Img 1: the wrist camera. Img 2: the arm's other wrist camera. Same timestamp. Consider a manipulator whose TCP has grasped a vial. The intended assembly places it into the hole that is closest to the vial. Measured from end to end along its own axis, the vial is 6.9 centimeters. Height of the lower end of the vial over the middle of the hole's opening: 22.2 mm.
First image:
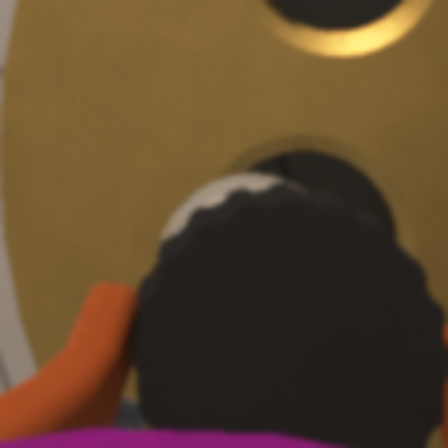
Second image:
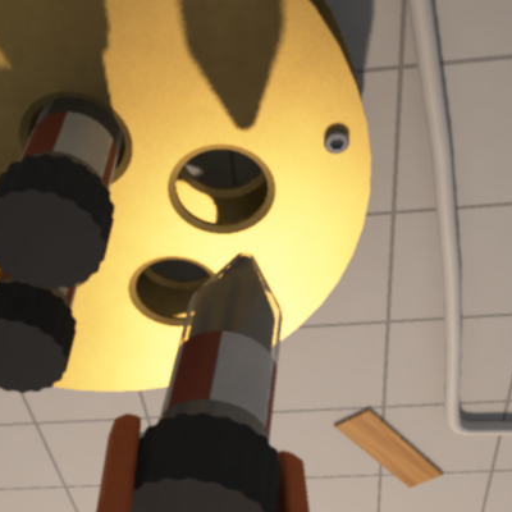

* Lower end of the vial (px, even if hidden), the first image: (241, 251)
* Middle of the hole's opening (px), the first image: (305, 246)
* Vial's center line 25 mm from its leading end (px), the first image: (256, 283)
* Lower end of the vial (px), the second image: (245, 260)
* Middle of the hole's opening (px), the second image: (221, 191)
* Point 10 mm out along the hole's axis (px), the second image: (220, 214)
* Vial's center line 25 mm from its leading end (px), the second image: (231, 335)
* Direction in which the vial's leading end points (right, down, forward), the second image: [0.14, -0.67, 0.73]
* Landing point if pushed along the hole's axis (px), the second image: (245, 205)
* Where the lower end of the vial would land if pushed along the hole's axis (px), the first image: (248, 224)
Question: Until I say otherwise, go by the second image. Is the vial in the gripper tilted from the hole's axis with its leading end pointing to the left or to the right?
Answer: Right
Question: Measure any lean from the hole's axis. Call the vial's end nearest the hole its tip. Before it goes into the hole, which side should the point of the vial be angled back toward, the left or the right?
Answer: It should be angled back toward the left.
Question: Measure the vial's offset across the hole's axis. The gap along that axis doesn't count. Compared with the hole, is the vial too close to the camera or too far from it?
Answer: Too far
